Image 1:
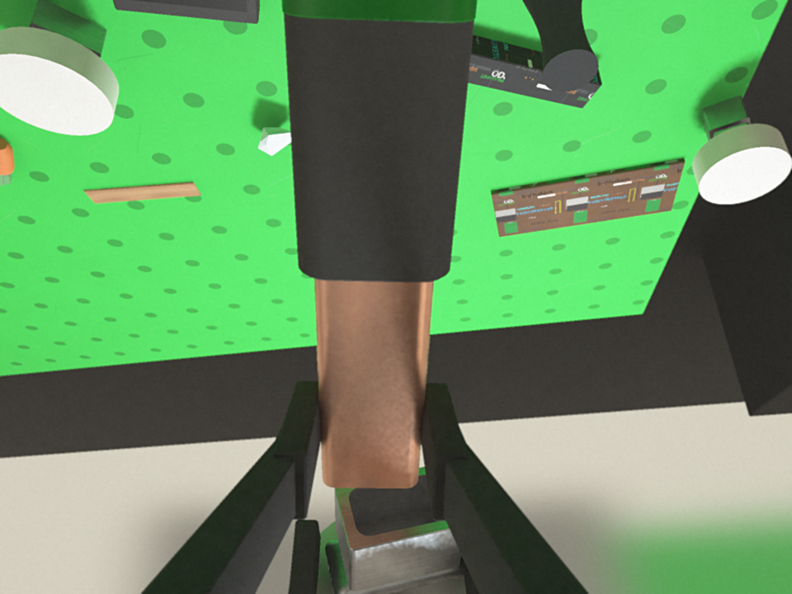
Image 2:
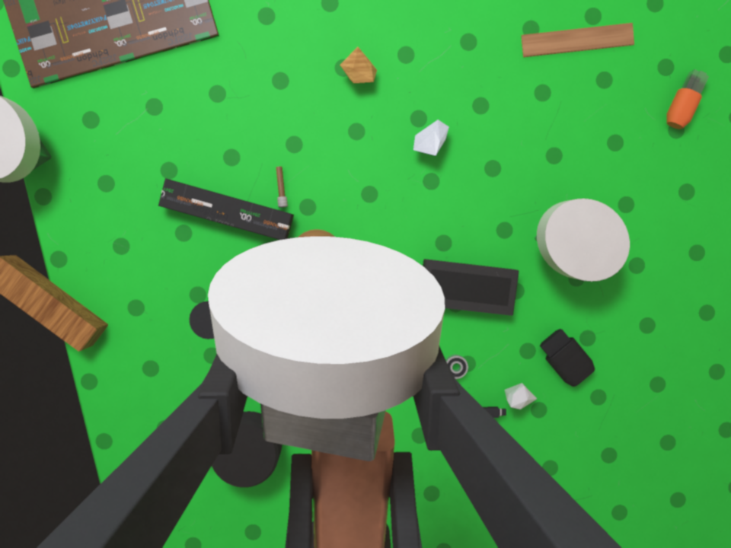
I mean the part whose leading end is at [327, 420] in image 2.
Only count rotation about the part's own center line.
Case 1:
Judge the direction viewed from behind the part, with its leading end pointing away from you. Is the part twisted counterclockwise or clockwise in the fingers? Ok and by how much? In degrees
clockwise, 14°

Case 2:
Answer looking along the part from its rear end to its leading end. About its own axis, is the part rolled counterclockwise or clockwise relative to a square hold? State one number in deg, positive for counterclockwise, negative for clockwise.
-14

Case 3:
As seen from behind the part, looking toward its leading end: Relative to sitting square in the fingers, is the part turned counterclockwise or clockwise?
clockwise
